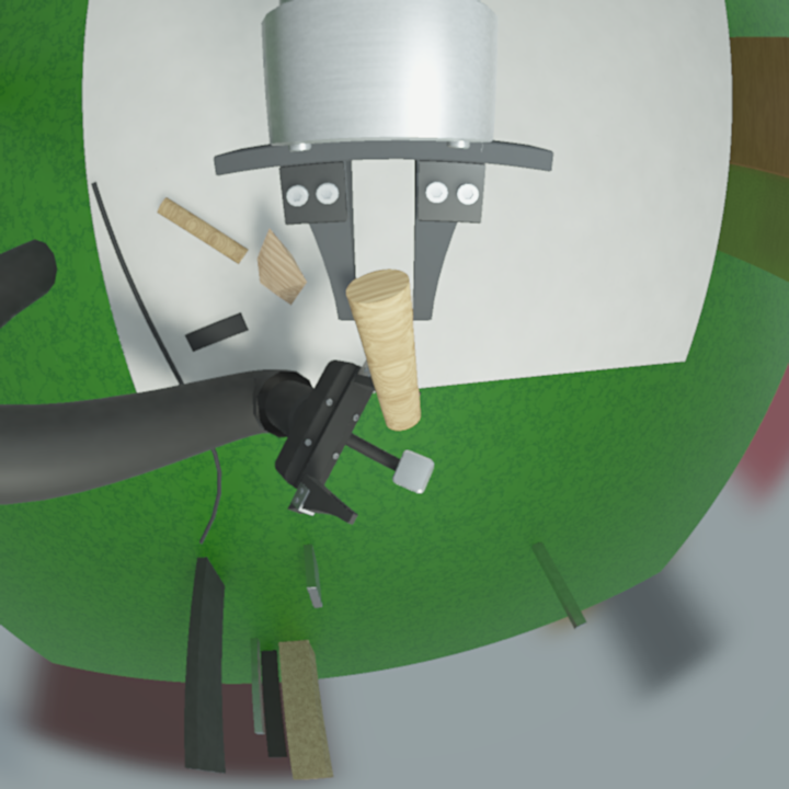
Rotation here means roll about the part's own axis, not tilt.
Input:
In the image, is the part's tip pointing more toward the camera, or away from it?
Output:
Away
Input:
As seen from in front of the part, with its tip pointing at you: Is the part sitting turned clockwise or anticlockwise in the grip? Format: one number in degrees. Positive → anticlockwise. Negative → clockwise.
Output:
-18
